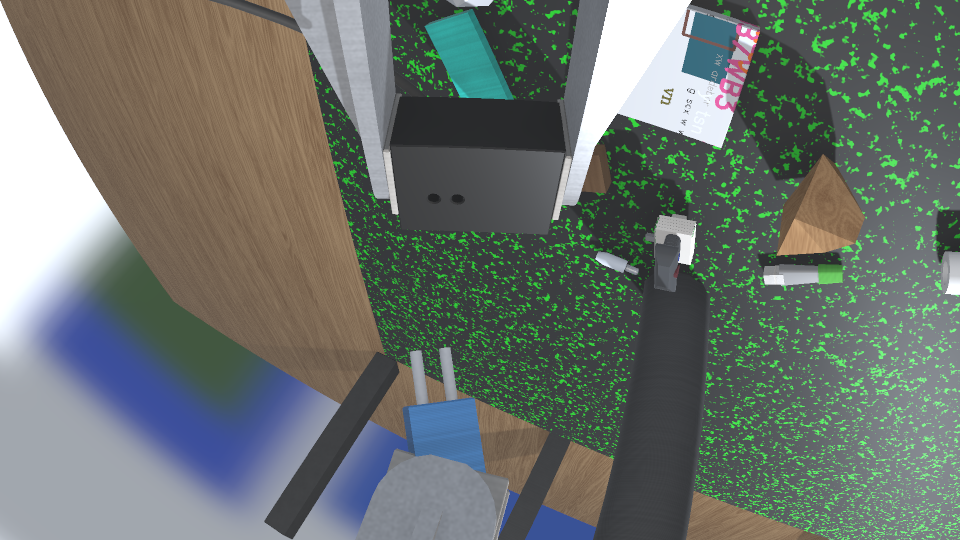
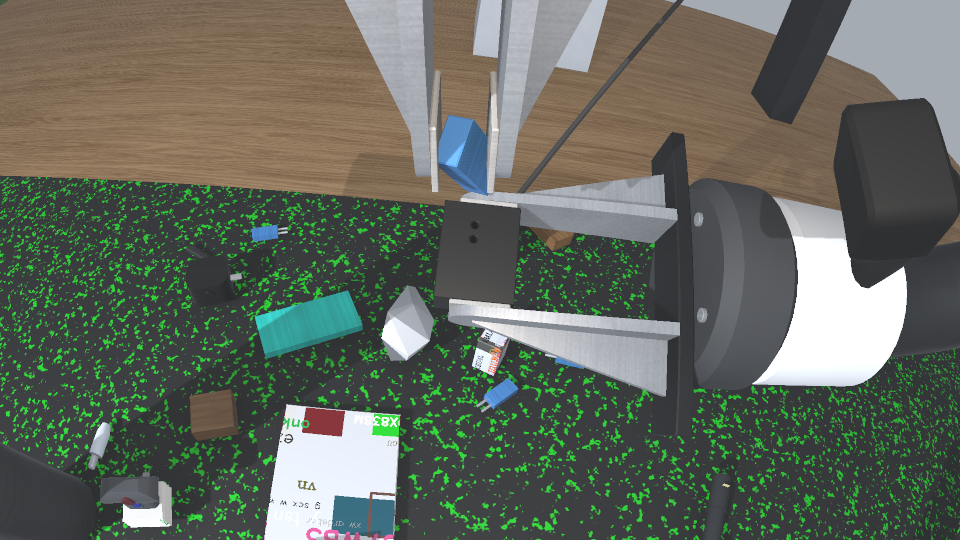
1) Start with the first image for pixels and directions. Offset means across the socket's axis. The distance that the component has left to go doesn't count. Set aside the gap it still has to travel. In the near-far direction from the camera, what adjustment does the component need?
Move it farther from the camera.

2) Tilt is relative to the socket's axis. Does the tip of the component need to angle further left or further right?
Further right

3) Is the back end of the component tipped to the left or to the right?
right

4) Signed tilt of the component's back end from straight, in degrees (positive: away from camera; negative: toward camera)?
+20°

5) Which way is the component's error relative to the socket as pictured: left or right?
Left

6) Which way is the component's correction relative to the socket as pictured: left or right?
Right

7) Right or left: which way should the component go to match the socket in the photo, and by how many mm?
Right, 0.6 mm
